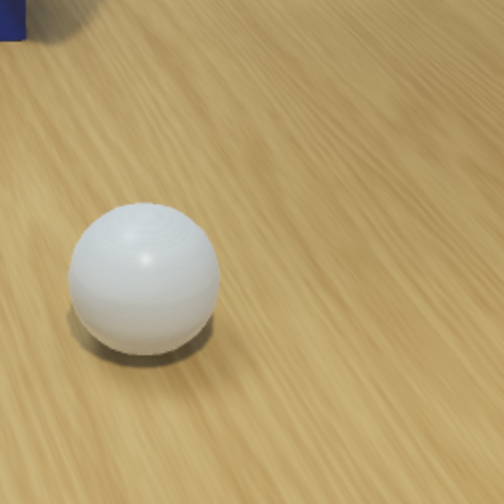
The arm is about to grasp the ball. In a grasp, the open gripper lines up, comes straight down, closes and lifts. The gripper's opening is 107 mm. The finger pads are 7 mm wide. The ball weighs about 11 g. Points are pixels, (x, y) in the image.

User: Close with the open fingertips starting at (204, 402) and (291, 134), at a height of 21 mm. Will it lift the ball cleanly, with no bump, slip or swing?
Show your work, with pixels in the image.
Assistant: Way in: clear.
Between the pads: nothing. They close 3 mm to the side of it.
Answer: No
